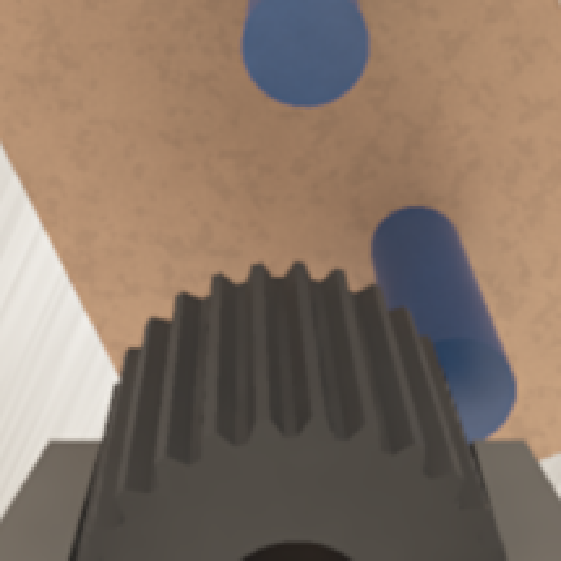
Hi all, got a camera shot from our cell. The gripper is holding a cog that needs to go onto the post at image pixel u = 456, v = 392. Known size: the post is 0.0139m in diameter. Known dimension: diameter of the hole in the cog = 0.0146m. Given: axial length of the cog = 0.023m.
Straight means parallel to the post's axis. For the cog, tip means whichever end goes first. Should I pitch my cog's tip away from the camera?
Yes.
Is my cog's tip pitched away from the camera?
No.
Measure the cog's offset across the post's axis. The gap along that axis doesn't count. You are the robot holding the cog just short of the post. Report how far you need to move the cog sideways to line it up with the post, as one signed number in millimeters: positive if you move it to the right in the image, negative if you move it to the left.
+20.5 mm
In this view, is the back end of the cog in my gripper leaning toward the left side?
No
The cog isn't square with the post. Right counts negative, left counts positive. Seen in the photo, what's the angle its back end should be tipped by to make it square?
3°
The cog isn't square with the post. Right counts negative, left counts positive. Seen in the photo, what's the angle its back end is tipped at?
-3°
